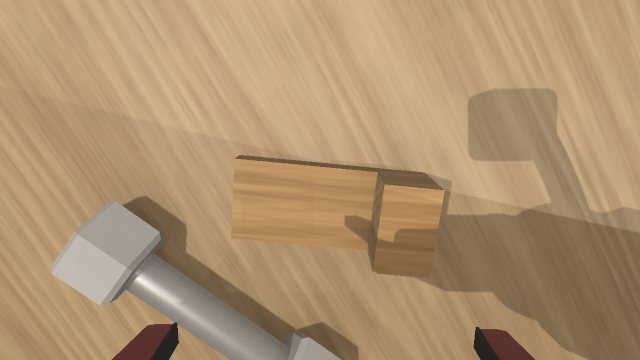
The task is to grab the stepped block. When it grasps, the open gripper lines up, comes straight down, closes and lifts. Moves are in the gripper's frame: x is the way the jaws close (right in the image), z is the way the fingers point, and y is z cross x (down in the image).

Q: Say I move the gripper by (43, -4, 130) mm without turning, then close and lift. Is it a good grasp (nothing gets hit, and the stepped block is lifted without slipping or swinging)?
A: Yes.

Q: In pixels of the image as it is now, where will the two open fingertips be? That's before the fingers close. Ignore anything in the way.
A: (342, 183) and (469, 184)
